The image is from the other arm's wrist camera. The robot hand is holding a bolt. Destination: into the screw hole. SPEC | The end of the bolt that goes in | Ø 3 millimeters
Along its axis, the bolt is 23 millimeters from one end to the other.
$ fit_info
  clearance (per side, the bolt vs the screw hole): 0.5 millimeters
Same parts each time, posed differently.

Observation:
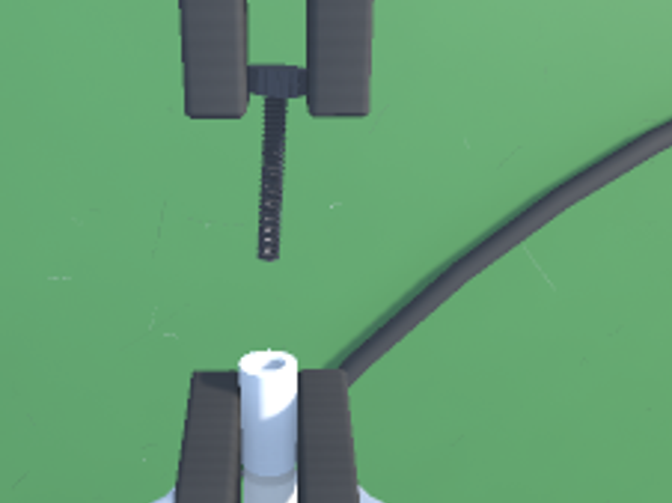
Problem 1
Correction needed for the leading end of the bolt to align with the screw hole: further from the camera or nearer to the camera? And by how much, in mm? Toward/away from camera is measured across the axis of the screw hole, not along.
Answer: 3.7 mm nearer

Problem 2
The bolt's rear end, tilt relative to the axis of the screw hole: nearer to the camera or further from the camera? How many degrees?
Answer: 0°

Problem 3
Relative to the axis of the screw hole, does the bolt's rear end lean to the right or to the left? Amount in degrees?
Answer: 4° right

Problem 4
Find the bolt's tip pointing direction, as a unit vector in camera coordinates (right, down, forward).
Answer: [-0.05, 0.90, 0.43]

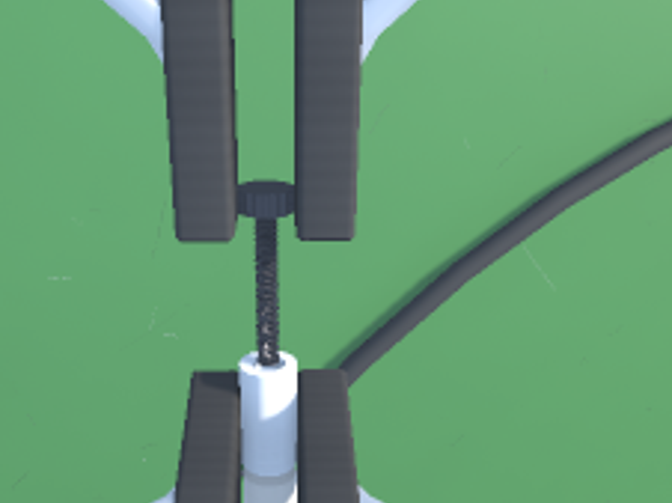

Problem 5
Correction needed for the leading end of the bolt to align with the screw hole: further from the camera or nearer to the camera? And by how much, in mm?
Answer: 0.0 mm

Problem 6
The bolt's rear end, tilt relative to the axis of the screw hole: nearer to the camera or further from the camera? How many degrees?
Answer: 0°

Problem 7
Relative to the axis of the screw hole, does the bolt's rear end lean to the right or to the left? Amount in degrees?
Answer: 0°

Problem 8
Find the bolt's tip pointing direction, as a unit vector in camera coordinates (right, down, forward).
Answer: [0.01, 0.91, 0.42]

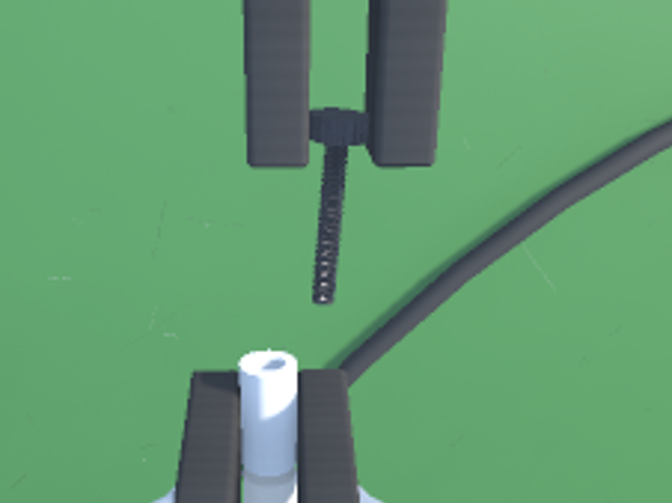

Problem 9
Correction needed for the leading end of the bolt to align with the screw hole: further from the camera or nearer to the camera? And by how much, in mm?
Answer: 0.2 mm nearer

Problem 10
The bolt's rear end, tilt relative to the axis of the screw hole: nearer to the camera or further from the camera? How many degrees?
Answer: 2° nearer

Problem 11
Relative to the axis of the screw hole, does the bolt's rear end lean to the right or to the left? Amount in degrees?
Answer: 4° right

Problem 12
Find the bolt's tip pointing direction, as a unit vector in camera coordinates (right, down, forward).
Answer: [-0.05, 0.89, 0.45]

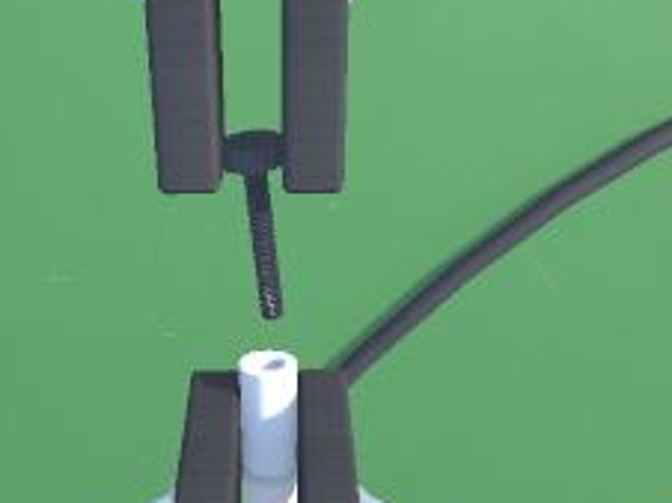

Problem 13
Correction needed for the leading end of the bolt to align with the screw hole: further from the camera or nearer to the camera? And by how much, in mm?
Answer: 1.2 mm nearer

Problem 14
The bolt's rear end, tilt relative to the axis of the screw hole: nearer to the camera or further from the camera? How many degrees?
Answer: 7° nearer

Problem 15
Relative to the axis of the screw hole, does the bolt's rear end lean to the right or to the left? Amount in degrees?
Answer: 5° left

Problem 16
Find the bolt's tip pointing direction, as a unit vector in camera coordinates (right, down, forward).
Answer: [0.10, 0.84, 0.53]

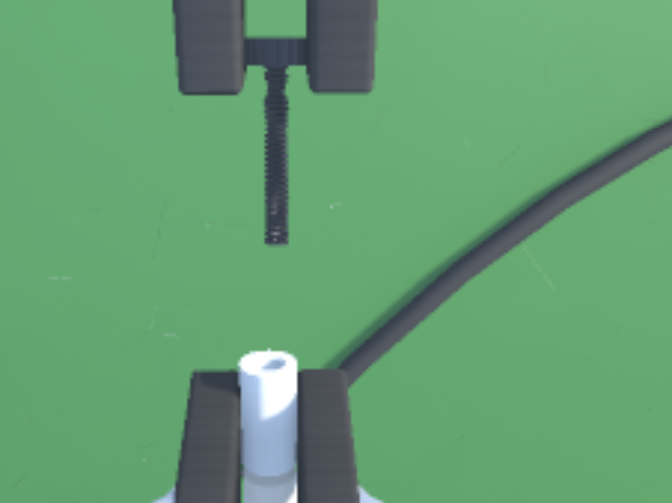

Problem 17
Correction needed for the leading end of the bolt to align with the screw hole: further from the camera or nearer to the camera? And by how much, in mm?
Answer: 1.0 mm further

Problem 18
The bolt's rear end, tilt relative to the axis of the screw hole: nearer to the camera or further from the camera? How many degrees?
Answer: 4° further

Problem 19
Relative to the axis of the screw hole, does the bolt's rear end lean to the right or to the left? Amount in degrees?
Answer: 0°

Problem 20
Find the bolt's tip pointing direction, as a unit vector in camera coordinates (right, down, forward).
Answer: [0.00, 0.93, 0.36]

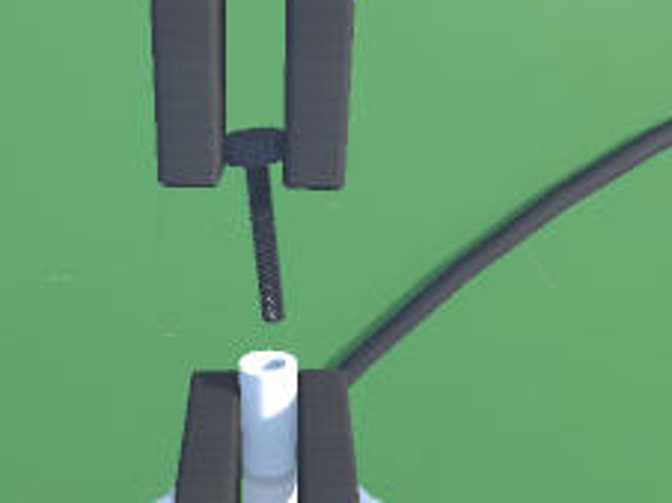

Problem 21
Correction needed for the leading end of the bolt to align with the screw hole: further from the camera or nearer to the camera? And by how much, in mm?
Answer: 0.9 mm further

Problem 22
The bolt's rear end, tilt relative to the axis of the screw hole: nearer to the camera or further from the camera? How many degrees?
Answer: 1° nearer

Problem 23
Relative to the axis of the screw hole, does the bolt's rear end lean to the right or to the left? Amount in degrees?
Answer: 5° left

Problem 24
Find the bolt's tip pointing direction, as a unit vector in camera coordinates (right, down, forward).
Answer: [0.10, 0.89, 0.44]

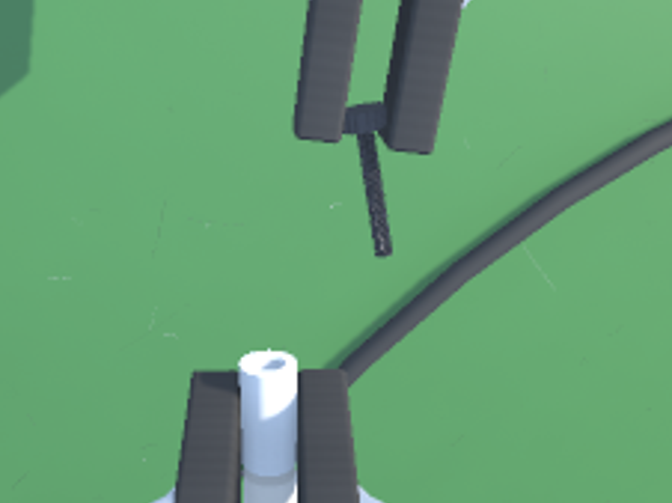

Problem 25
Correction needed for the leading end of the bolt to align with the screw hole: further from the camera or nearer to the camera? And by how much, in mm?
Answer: 28.5 mm nearer

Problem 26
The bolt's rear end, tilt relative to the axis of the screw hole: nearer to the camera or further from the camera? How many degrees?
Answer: 3° nearer

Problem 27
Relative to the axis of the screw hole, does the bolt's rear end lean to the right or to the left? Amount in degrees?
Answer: 11° left

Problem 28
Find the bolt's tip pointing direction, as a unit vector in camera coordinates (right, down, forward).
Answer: [0.20, 0.87, 0.44]

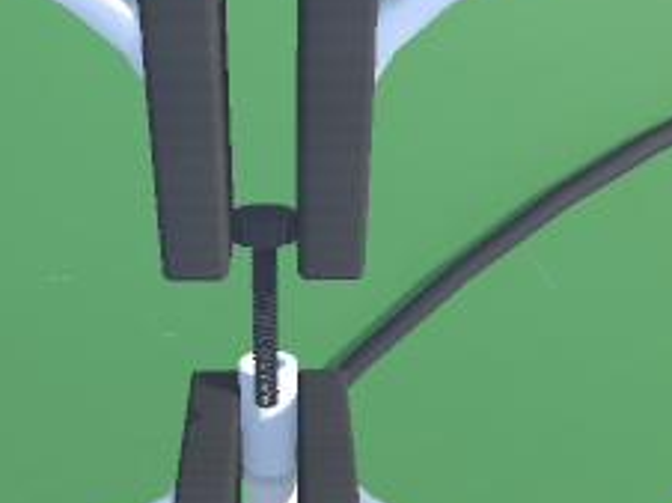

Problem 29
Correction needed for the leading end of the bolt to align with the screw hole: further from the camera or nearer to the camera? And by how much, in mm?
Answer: 10.7 mm further

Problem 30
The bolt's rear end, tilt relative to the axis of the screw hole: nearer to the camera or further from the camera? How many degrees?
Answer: 0°

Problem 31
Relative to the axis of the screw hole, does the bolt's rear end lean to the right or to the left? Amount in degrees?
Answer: 0°

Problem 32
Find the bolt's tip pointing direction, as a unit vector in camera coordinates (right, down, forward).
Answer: [0.01, 0.91, 0.42]
